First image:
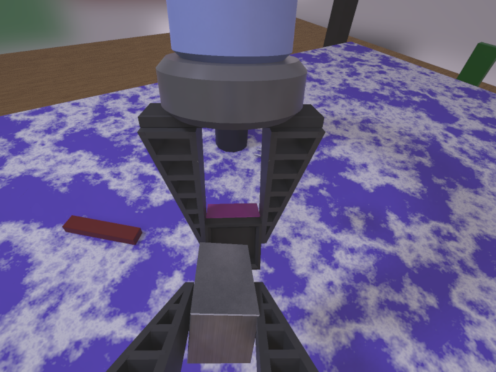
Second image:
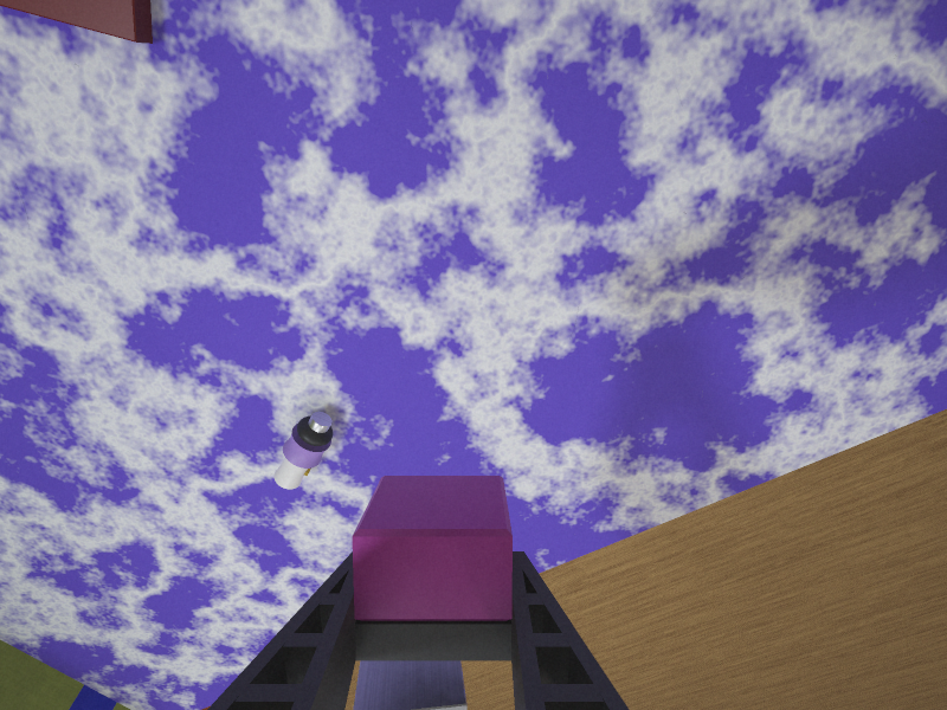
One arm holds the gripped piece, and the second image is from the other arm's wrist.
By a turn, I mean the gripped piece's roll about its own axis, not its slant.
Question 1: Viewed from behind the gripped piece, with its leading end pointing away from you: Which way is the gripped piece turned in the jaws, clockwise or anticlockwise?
Clockwise

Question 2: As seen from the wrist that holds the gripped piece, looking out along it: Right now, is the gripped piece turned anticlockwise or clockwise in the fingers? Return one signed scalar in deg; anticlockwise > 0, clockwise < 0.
-6.8

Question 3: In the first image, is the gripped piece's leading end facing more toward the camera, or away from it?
Away
